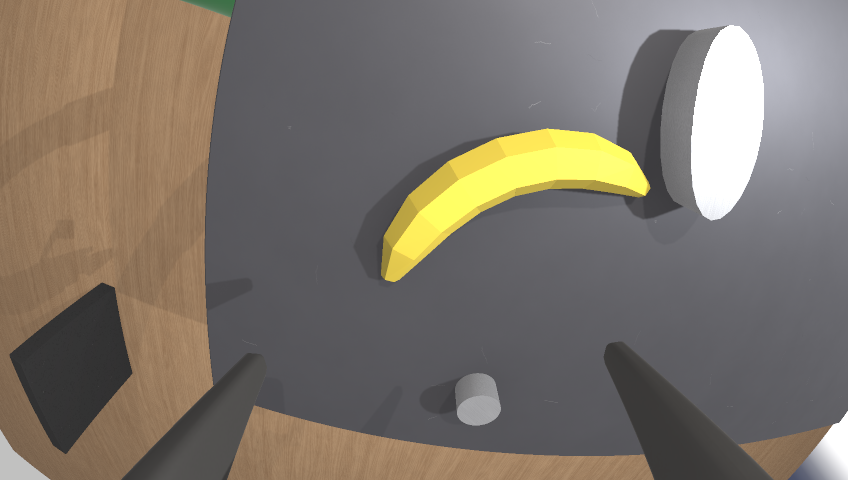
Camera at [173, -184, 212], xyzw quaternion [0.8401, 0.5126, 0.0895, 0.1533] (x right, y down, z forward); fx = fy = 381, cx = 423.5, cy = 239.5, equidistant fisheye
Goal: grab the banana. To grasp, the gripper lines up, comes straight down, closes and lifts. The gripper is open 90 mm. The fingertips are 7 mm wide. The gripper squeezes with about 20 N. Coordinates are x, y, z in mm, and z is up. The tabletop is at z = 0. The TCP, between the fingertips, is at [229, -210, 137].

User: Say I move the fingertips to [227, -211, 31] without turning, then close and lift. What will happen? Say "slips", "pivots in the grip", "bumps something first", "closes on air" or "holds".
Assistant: closes on air

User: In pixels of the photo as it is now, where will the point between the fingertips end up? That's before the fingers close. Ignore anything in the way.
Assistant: [427, 225]

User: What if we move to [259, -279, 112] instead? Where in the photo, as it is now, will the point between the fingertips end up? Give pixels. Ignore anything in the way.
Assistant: [312, 431]

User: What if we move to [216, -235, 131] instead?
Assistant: [330, 349]

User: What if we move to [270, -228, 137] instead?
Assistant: [441, 468]

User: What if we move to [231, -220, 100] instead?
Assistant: [411, 312]
